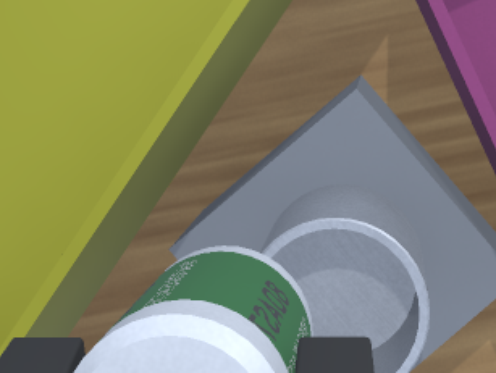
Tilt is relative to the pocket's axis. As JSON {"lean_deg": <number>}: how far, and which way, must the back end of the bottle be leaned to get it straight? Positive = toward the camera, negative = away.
{"lean_deg": -3}
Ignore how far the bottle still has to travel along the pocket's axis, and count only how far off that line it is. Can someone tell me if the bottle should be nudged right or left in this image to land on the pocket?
It should be nudged right.
